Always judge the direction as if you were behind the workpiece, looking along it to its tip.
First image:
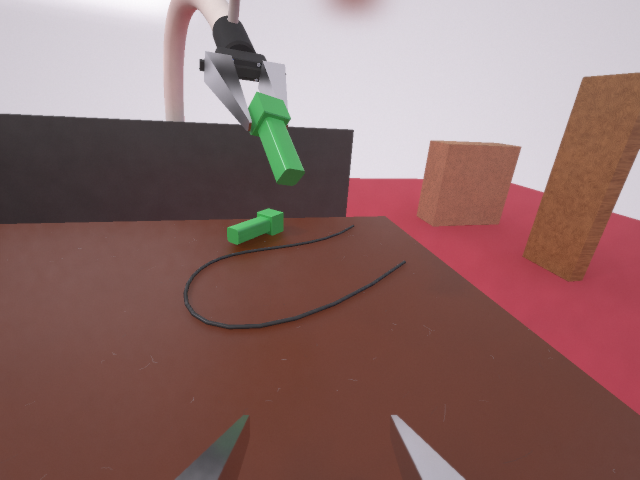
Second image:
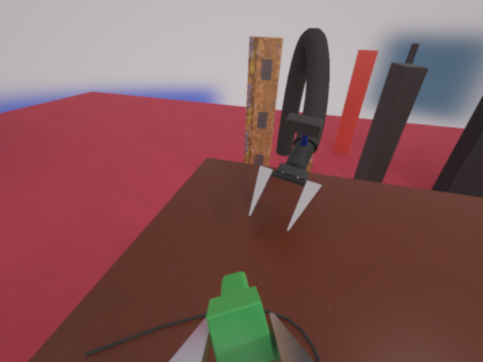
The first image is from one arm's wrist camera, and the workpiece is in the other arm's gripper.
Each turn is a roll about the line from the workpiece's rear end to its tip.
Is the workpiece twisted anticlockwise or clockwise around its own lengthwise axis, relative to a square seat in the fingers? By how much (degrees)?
Anticlockwise, 14.6°
